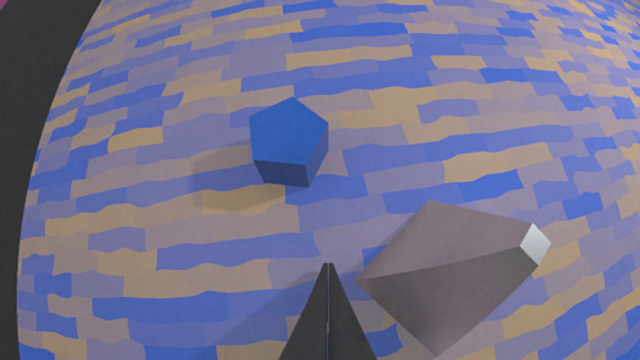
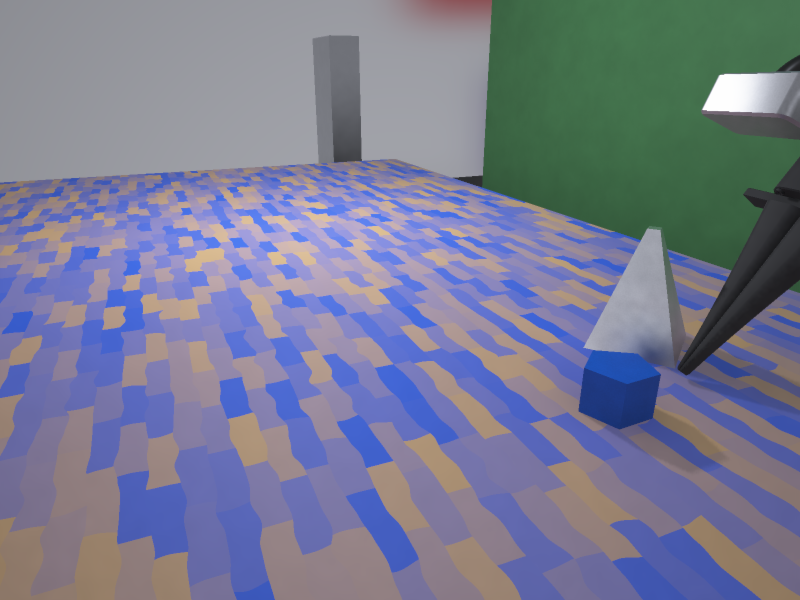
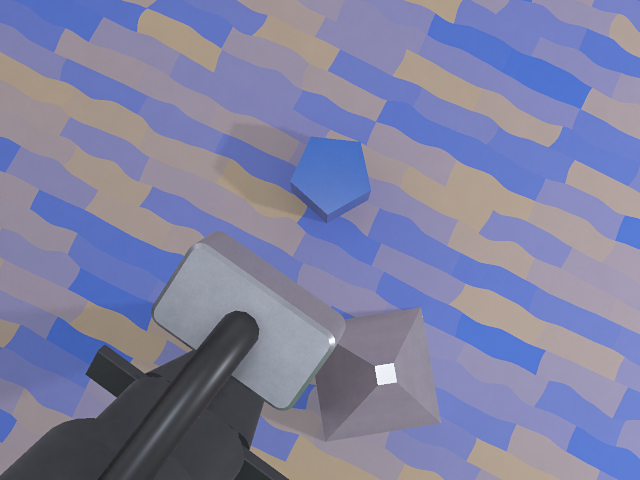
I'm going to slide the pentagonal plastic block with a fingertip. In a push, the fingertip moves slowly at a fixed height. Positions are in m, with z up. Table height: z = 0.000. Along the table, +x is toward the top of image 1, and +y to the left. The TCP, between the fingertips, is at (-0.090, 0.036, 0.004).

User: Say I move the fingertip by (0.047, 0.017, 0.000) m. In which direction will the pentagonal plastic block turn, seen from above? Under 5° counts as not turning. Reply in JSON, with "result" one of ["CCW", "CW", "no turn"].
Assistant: {"result": "no turn"}

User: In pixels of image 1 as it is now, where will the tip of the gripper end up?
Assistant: (294, 176)

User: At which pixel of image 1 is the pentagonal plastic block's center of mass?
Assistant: (288, 144)
